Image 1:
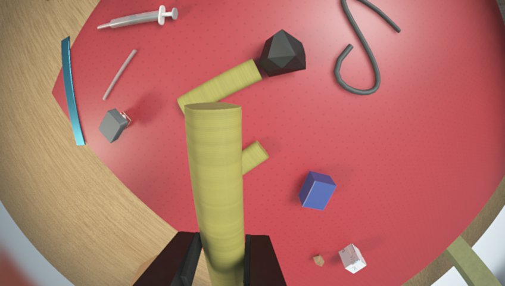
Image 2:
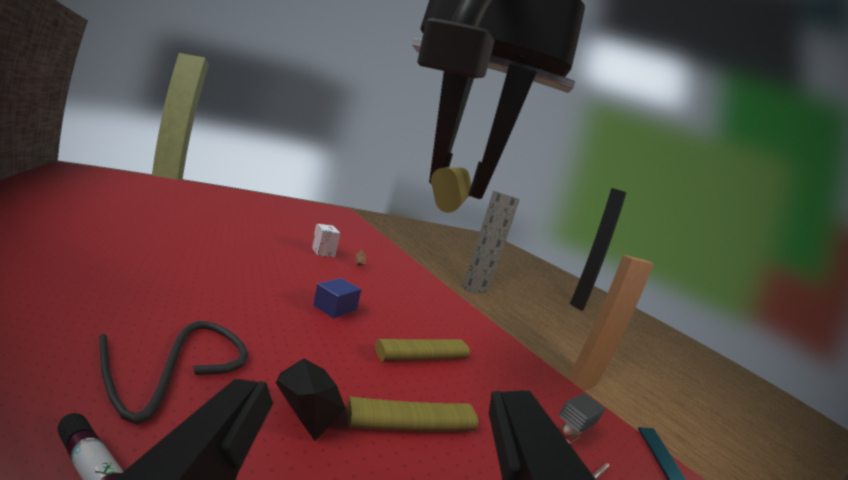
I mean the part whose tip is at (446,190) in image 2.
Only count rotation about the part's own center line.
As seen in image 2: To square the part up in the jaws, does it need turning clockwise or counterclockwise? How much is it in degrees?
clockwise, 28.3°
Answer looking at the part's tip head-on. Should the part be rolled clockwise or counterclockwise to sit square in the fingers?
clockwise
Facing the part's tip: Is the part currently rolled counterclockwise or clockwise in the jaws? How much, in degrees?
counterclockwise, 28.3°
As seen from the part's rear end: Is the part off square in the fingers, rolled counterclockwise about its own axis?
no
